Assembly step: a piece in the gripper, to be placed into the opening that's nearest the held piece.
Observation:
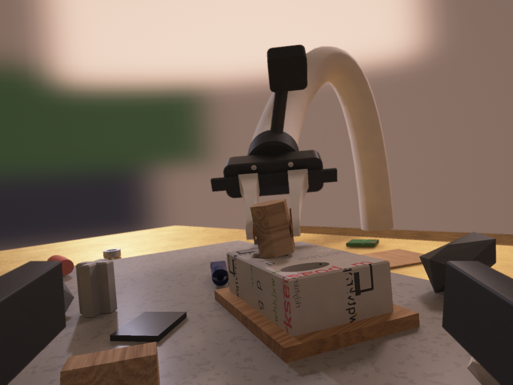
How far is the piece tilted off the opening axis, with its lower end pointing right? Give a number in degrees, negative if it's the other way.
7

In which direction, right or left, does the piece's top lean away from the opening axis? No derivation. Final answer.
left

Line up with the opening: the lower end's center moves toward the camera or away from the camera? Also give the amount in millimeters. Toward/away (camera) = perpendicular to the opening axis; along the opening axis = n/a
Unclear from this view: somewhere between 7 mm toward and 10 mm away. A closer look or another angle would help.

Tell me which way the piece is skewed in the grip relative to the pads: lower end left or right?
right

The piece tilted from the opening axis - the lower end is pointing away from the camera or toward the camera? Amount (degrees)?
3° away

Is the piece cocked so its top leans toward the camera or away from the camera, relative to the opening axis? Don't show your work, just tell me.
toward

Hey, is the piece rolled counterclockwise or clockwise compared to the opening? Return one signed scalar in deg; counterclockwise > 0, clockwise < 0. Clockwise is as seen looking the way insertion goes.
-3

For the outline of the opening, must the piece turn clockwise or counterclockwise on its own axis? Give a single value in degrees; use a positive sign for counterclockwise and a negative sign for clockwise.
3
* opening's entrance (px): (270, 254)
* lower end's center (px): (278, 252)
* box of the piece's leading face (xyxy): [260, 247, 295, 257]
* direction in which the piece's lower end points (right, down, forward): [0.20, 0.98, 0.07]
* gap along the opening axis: 2 mm
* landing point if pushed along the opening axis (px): (278, 255)
